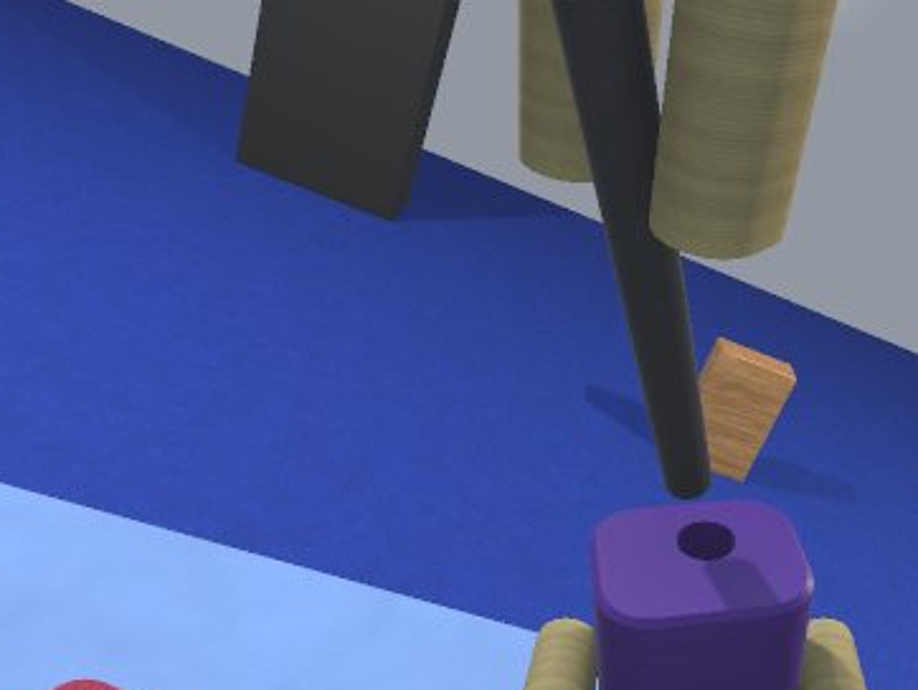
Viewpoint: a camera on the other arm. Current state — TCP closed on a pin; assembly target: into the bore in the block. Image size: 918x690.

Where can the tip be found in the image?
(687, 478)

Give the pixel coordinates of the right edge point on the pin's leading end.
(712, 478)

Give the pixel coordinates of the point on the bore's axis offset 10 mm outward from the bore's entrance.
(708, 487)

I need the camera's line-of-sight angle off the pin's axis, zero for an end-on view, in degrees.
33

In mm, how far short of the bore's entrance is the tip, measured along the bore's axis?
10 mm

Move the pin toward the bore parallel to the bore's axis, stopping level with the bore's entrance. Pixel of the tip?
(686, 528)

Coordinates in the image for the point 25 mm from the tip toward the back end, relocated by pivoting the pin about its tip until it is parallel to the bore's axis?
(691, 324)

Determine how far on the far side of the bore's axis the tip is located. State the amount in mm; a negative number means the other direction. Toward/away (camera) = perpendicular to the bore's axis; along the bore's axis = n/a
3

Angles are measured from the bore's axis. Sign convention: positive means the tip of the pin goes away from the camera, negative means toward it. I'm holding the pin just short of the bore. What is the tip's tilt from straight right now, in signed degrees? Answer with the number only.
21

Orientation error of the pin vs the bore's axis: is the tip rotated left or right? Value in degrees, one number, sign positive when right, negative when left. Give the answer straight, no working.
6

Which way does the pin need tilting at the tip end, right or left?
Left
